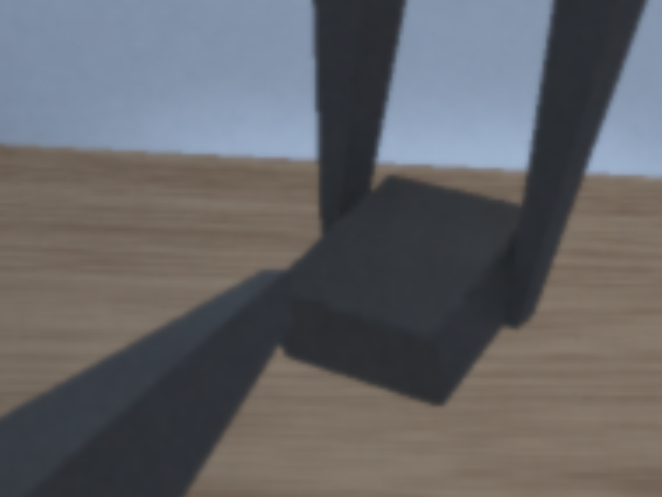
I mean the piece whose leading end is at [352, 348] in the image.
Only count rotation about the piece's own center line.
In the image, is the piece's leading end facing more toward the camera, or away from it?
toward

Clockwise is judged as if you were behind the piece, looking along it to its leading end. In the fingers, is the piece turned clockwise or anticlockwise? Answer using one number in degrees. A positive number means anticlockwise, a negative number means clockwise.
-5

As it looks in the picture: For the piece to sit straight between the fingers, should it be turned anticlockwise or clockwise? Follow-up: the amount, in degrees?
5 degrees clockwise

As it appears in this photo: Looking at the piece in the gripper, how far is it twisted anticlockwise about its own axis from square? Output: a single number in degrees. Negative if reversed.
+5
